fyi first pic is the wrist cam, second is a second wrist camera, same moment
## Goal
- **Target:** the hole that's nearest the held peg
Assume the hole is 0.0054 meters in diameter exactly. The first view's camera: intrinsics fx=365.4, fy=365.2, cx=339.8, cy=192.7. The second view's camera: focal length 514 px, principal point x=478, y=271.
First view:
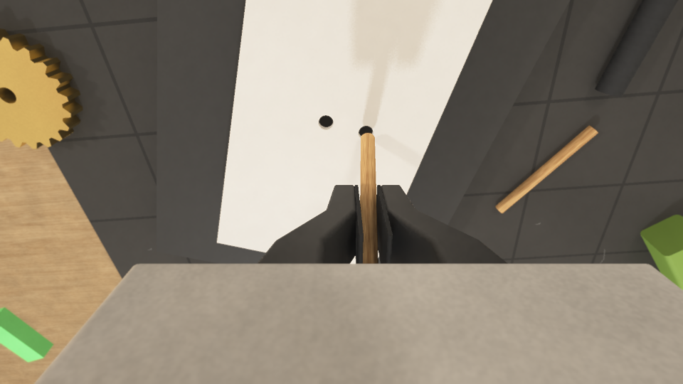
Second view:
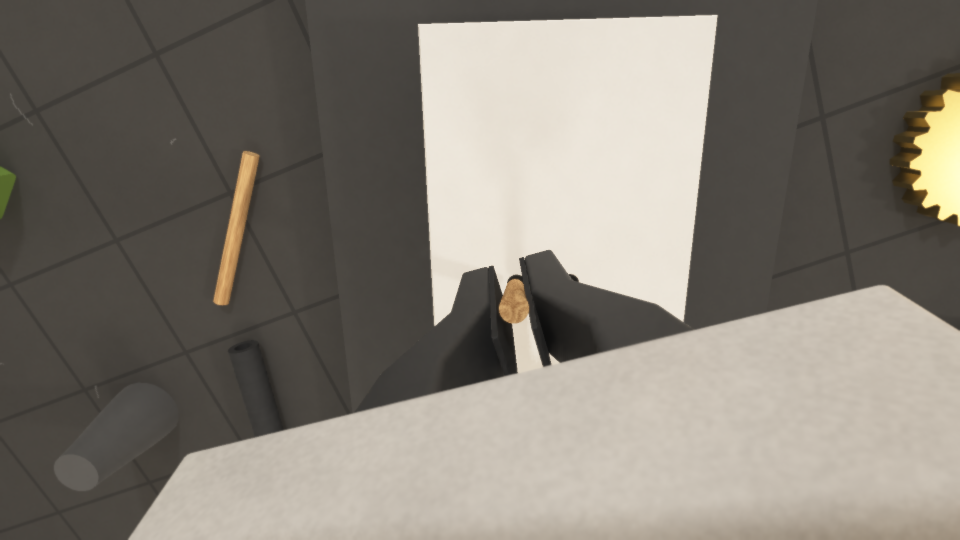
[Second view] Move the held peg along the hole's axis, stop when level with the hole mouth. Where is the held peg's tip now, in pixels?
x=514, y=283
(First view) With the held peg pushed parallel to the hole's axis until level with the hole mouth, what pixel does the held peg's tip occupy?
x=367, y=133
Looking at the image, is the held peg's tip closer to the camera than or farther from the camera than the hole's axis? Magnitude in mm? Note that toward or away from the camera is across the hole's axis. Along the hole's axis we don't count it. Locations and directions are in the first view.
0 mm
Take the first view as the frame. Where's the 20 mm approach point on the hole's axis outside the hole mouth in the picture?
x=369, y=157
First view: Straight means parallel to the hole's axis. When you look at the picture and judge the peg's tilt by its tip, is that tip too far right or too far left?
The tip is too far right.
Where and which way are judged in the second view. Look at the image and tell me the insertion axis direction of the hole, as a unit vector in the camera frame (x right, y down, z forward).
[0.04, -0.31, 0.95]
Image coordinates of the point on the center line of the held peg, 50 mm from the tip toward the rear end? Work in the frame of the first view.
x=368, y=259
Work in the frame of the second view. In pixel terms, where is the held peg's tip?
x=515, y=288
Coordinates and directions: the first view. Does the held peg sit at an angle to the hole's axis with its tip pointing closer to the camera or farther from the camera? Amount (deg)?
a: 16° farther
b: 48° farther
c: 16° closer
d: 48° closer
c
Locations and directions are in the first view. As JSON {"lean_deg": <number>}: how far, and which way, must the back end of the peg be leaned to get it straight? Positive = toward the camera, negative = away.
{"lean_deg": 16}
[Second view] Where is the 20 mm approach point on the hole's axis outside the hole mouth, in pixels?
x=519, y=310
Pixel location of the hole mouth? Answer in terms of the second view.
x=516, y=283
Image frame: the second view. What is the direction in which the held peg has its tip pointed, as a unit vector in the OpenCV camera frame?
[0.07, -0.03, 1.00]
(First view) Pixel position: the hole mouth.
x=365, y=132
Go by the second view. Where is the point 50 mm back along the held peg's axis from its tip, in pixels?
x=514, y=305
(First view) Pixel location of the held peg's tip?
x=367, y=138
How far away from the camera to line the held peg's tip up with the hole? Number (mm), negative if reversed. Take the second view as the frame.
0
